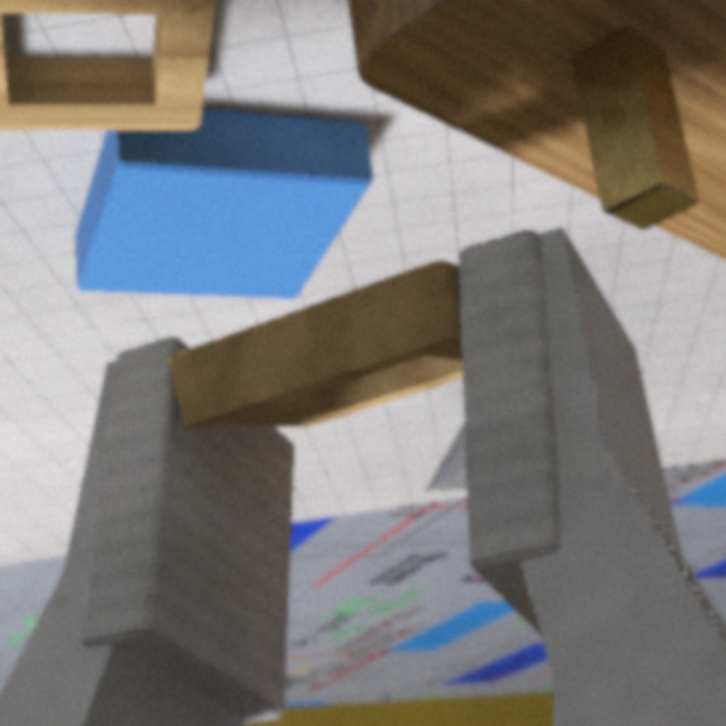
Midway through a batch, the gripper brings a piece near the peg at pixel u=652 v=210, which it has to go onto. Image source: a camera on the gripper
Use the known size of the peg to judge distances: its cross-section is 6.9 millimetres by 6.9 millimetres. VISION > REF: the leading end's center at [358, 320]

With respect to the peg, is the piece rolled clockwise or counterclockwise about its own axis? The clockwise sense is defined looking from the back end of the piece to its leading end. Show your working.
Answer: Across its leading end, its midline runs from [235, 363] to [492, 273]
Matched to the peg, that would run from [260, 363] to [471, 271]
So it's rolled about 18° clockwise
Answer: clockwise
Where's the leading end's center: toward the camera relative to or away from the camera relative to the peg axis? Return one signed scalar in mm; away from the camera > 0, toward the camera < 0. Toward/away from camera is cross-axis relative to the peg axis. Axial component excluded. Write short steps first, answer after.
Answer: Leading end at [358, 320], peg at [652, 210]
Gap along the axis ≈ 5.2 mm
Pushed straight on, it lands at [352, 273]
Its miss has a component of 6.5 px away from the camera
Scale that way ≈ 4.49 px/mm
Offset = 6.5 / 4.49 = 1.4 mm
Answer: 1.4
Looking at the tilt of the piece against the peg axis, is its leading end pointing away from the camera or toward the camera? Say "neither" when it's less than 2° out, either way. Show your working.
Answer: If it were straight, the piece would be seen about 66° from end-on
It's seen about 80° from end-on
Its back end leans 80 - 66 = 14° away from the camera, so its leading end points toward the camera
Answer: toward
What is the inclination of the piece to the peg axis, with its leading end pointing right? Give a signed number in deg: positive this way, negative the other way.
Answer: -6
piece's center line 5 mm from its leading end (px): [371, 368]
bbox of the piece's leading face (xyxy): [161, 257, 534, 368]
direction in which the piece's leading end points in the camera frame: [-0.26, -0.96, 0.12]
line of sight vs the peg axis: 64°
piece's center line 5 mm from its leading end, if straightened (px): [364, 366]
